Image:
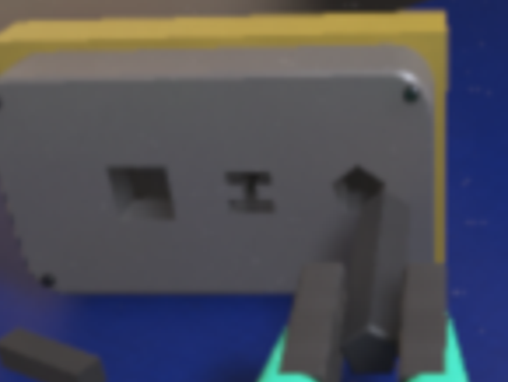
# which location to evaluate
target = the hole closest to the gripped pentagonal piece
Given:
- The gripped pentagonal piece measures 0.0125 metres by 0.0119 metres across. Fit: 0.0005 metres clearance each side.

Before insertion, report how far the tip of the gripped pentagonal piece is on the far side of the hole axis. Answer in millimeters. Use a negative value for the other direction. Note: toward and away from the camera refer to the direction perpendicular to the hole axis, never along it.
3
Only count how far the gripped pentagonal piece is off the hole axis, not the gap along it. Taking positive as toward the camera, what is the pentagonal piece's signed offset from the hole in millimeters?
-3 mm
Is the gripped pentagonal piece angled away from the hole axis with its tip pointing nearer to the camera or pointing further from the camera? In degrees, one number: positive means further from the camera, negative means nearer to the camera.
0
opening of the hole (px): (359, 191)
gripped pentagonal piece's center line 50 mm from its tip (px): (373, 327)
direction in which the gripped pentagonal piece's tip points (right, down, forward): [0.04, -0.56, 0.83]
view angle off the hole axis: 26°
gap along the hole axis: 3 mm
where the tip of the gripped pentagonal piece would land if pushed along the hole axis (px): (386, 206)
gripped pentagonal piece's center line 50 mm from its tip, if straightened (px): (373, 326)
